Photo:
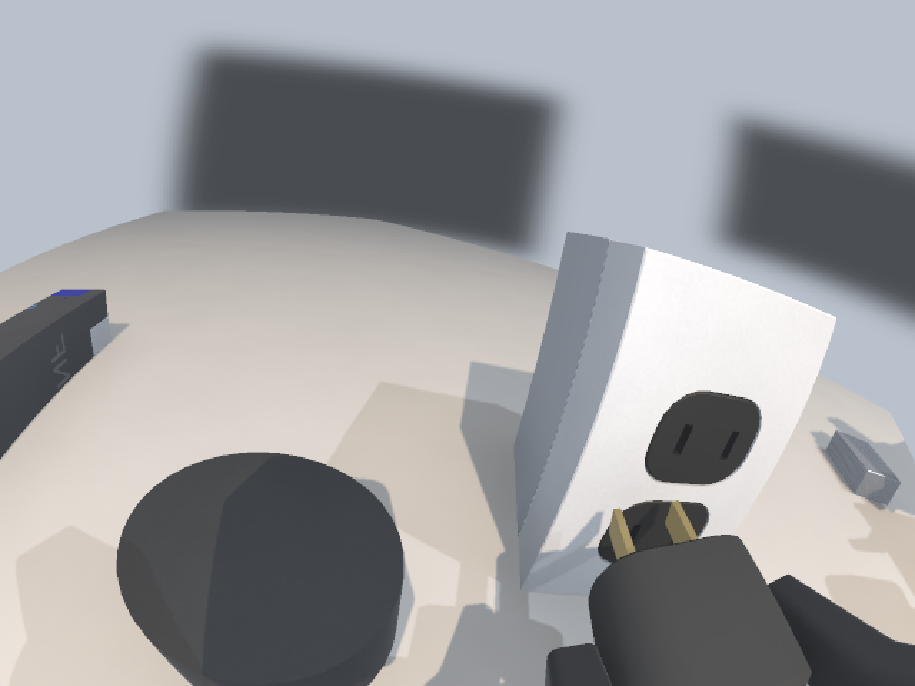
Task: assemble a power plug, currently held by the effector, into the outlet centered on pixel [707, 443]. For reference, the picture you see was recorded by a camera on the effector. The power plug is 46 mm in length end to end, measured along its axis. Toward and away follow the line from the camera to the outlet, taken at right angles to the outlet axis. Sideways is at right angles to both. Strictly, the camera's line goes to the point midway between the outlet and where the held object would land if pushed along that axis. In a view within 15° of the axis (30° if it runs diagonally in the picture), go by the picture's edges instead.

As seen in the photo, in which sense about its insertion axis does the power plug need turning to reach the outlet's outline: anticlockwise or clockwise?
clockwise

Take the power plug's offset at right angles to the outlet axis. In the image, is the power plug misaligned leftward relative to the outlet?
Yes

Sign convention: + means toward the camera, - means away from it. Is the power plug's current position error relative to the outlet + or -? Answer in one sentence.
The error is -.
